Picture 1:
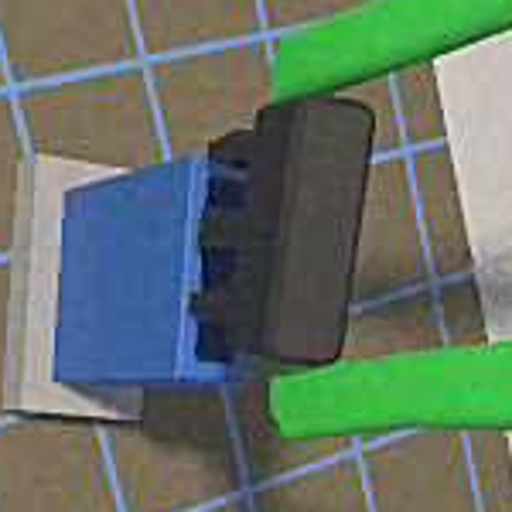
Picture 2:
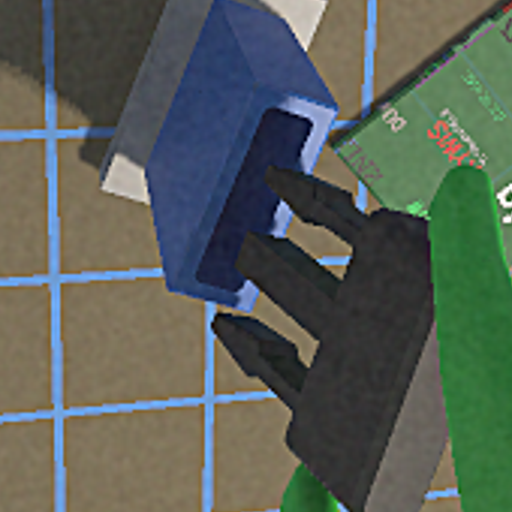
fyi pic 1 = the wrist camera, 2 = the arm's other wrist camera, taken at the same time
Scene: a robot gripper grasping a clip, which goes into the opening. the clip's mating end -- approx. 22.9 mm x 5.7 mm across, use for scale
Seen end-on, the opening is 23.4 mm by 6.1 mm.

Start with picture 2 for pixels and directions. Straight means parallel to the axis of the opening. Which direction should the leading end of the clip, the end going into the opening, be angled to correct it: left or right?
right
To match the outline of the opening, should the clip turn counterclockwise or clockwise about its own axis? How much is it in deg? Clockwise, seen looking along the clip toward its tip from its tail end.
0 degrees
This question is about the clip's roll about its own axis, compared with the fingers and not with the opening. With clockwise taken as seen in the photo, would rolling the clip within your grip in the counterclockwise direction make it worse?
No
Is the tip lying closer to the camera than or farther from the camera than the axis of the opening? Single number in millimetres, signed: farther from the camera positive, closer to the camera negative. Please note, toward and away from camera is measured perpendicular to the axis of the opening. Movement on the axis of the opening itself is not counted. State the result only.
+5.0
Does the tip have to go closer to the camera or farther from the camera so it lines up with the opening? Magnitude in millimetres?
Closer, 5.0 mm
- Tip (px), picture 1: (220, 229)
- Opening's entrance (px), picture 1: (221, 271)
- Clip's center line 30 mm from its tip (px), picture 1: (297, 233)
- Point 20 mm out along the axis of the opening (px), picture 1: (311, 258)
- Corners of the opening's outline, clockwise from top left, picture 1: (207, 174), (248, 182), (235, 365), (194, 361)
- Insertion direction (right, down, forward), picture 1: [-0.49, -0.08, 0.87]
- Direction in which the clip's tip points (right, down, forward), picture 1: [-0.24, -0.21, 0.95]
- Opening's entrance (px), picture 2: (253, 201)
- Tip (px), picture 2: (259, 251)
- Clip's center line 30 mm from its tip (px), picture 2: (391, 361)
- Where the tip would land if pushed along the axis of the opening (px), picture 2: (256, 241)
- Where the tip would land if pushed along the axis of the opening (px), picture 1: (208, 231)
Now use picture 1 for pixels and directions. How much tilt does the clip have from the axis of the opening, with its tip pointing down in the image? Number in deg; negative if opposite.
-4
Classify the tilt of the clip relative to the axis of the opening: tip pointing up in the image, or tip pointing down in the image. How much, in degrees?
Up, 4 degrees
